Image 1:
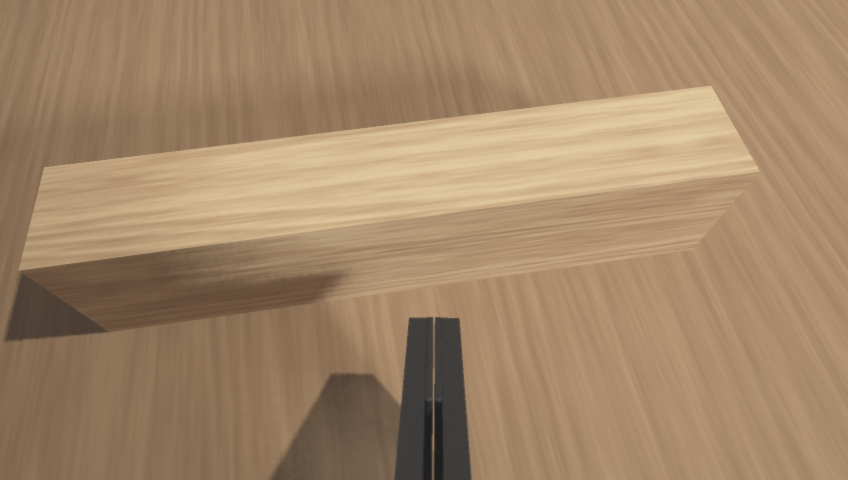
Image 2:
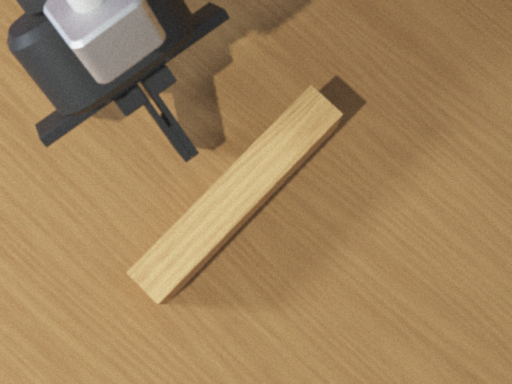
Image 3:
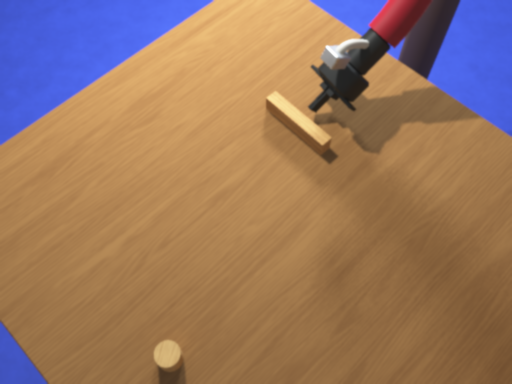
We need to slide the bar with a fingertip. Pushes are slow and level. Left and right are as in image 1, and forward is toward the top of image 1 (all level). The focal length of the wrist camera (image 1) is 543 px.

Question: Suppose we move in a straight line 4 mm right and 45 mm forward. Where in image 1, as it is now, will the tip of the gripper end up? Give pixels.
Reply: (450, 168)

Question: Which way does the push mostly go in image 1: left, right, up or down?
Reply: up

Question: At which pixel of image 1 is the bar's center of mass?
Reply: (401, 212)

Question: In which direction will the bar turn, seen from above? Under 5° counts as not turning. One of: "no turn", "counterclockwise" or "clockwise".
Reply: counterclockwise

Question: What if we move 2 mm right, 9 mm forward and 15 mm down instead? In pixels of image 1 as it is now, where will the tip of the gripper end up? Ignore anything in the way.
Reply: (442, 349)

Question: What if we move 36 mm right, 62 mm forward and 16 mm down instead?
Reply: (571, 153)

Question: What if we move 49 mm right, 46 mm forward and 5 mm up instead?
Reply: (663, 147)

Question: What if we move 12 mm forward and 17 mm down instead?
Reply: (433, 338)

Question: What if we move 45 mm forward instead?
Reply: (431, 168)

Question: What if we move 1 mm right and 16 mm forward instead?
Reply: (438, 290)
